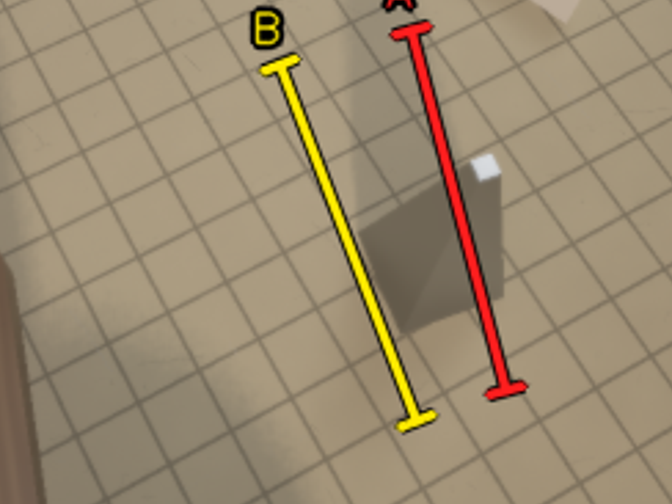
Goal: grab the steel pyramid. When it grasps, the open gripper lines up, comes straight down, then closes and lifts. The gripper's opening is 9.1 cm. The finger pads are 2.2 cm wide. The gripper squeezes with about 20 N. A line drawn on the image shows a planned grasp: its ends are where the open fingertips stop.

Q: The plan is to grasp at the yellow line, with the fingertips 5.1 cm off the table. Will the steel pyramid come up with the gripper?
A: No
